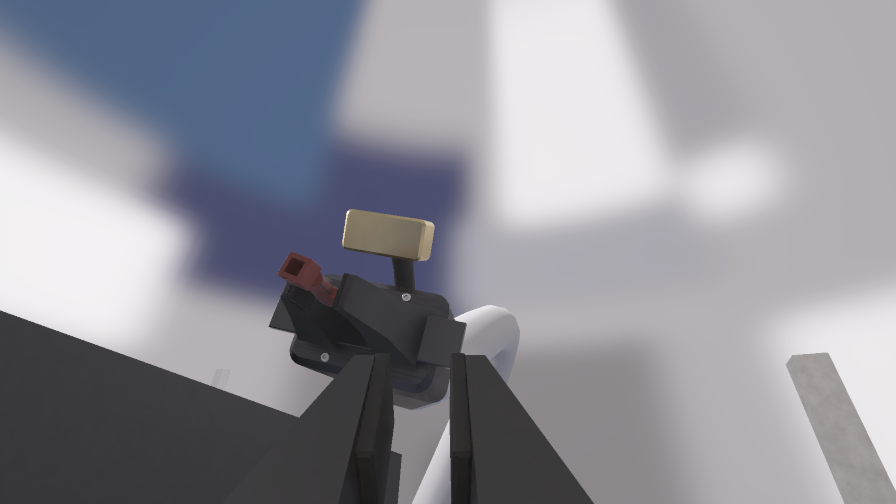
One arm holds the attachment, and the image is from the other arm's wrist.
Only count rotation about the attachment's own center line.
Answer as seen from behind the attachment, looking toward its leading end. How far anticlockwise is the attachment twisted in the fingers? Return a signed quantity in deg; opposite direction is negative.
10
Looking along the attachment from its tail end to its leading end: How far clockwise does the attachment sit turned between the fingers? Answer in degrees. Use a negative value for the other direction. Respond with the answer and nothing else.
-10
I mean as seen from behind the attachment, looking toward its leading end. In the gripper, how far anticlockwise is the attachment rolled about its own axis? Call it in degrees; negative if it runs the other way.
10
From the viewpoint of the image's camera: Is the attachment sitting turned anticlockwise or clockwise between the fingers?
Clockwise
